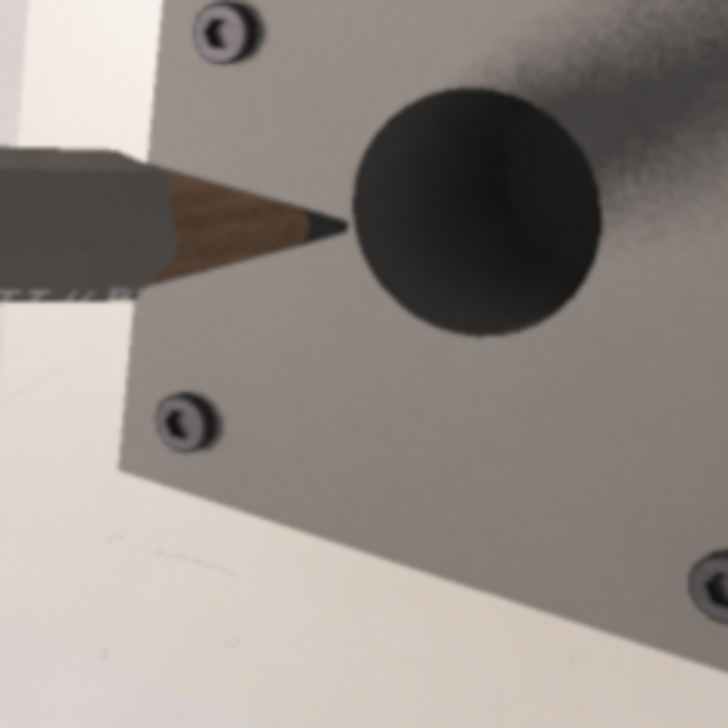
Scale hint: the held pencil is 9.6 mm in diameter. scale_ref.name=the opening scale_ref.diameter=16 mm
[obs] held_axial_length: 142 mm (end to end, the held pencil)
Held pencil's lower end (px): (343,226)
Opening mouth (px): (471,213)
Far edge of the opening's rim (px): (358,244)
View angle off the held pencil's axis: 43 degrees
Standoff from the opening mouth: 1.3 mm
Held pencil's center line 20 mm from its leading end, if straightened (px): (173,274)
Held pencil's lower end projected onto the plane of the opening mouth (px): (353,223)

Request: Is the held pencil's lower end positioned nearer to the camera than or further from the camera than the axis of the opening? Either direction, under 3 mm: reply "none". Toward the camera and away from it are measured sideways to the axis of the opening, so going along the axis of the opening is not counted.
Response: Further

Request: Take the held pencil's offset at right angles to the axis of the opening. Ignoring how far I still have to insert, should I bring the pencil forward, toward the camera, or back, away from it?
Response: I should bring it forward.

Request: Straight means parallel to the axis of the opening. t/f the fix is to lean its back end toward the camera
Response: true

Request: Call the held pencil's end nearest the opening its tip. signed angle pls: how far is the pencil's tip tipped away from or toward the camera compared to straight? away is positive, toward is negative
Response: -12°

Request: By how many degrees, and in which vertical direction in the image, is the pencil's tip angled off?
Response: 12° down
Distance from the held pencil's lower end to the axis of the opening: 8.0 mm
